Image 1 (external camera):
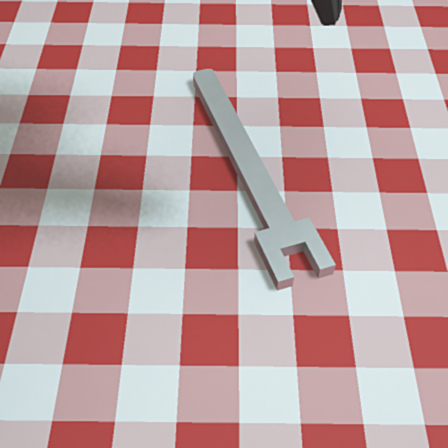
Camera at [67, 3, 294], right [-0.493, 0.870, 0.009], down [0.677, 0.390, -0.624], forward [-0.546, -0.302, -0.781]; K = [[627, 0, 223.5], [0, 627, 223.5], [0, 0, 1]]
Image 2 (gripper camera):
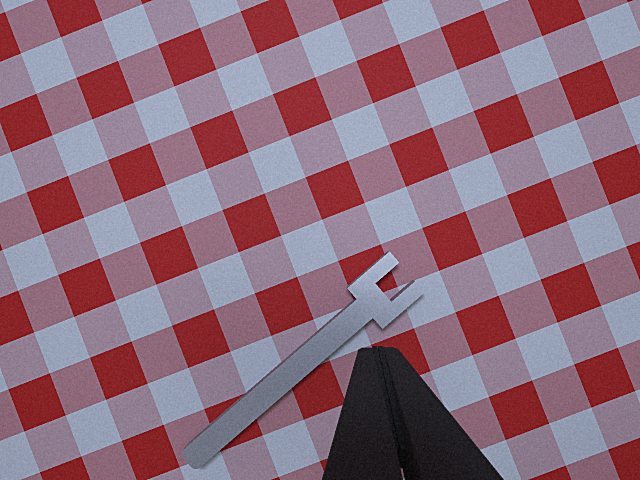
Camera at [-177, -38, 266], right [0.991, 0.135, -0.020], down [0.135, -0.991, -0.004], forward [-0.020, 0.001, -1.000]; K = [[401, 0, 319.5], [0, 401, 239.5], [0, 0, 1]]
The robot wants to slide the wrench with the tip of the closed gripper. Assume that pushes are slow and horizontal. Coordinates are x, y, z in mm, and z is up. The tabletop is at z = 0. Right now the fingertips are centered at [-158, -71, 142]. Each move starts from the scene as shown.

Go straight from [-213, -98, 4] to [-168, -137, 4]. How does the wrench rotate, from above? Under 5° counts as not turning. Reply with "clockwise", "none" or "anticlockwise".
anticlockwise

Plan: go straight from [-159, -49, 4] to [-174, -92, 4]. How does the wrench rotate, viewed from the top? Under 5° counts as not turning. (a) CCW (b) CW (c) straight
c

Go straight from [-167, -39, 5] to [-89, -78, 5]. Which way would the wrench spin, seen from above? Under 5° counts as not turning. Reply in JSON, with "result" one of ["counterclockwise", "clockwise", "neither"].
{"result": "clockwise"}

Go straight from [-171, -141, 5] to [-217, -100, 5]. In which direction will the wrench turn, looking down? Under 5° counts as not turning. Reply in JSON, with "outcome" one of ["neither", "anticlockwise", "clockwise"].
{"outcome": "clockwise"}

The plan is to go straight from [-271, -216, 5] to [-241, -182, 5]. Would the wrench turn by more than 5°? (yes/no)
no

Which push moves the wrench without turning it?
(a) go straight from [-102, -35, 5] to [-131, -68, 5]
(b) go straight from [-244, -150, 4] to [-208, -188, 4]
(a)

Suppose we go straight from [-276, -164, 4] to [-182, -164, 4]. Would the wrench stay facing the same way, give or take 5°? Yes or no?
No

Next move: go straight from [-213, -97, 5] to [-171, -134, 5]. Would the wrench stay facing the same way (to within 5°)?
No.

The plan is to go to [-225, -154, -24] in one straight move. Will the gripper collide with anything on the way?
Yes.

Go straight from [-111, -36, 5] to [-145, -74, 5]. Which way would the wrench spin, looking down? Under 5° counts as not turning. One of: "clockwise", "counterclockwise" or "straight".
straight

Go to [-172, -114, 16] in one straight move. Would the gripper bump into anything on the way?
No.

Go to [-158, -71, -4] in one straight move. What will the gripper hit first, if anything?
The wrench
